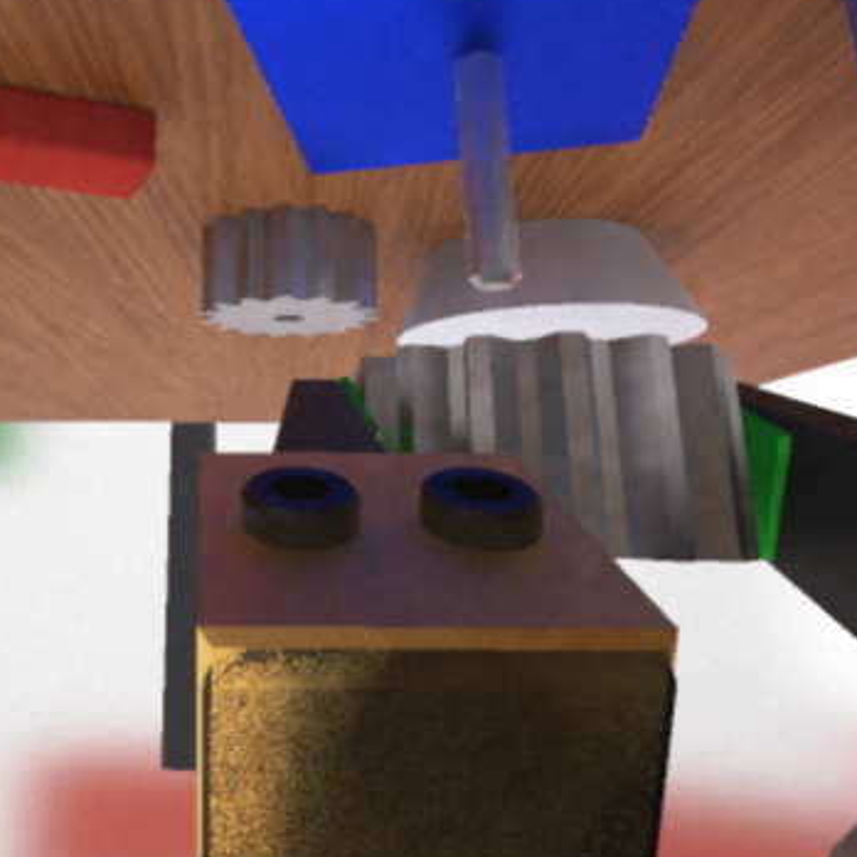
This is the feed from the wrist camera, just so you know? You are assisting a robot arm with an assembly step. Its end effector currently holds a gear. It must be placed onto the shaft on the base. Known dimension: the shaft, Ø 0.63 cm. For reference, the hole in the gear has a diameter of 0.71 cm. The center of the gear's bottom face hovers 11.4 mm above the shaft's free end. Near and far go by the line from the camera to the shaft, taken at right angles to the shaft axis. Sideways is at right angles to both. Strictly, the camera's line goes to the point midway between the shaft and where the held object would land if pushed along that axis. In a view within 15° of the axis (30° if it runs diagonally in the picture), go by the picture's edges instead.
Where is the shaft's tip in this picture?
x=495, y=287
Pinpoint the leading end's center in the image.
x=529, y=367
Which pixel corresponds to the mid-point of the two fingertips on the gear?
x=509, y=432
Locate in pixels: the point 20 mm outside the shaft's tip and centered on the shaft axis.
x=508, y=445
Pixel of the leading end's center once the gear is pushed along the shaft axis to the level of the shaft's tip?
x=520, y=274
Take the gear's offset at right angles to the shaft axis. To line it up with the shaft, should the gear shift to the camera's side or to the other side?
the other side
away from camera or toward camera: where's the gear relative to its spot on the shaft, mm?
toward camera, 5.0 mm
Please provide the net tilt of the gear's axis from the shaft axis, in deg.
1
